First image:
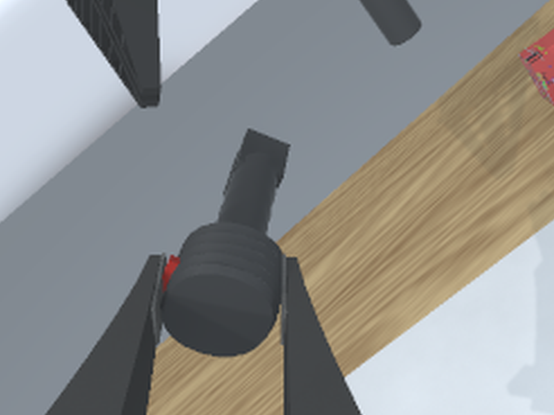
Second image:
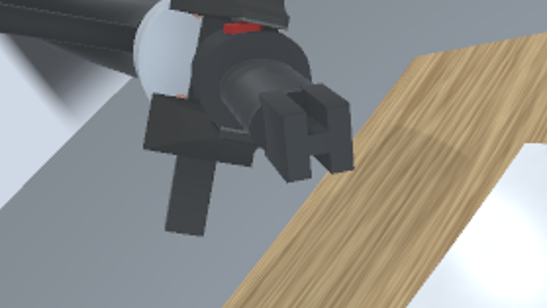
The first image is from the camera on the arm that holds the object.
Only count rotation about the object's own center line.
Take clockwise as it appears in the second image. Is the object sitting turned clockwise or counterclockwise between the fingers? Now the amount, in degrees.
counterclockwise, 19°

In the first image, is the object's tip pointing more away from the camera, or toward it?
away

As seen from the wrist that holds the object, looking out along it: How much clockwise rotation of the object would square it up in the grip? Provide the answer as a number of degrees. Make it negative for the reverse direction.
-19
